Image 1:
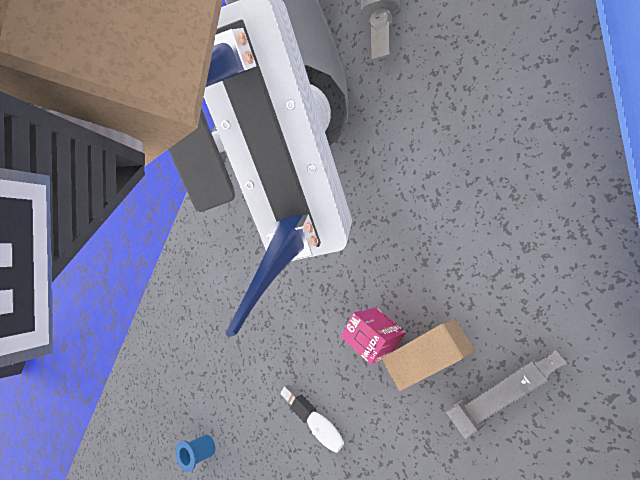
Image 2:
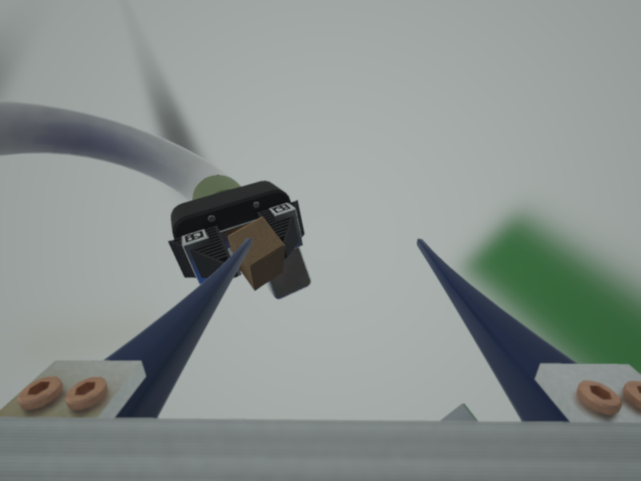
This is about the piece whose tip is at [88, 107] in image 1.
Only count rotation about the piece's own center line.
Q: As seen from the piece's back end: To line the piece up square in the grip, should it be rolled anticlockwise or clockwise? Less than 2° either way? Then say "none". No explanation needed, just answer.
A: Anticlockwise

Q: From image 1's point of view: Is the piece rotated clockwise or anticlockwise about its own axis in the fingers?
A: Clockwise

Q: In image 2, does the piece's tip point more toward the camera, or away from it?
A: Toward
